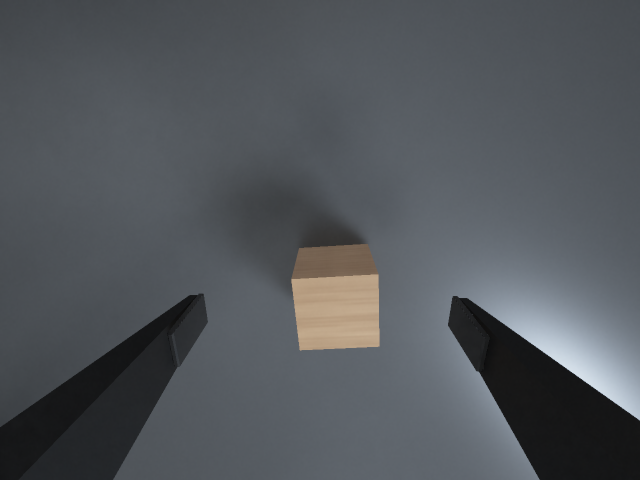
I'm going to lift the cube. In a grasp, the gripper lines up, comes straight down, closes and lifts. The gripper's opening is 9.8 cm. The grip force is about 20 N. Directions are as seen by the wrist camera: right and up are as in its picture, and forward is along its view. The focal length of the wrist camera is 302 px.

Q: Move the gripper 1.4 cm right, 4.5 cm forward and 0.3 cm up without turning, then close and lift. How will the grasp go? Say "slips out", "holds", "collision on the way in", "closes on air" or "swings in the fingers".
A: holds

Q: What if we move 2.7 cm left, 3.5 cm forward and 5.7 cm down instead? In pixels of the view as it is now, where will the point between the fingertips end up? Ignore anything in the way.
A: (273, 403)

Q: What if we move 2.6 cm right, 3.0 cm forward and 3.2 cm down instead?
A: (378, 358)

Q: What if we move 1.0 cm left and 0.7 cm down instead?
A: (302, 326)

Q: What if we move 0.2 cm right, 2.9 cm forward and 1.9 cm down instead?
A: (328, 334)
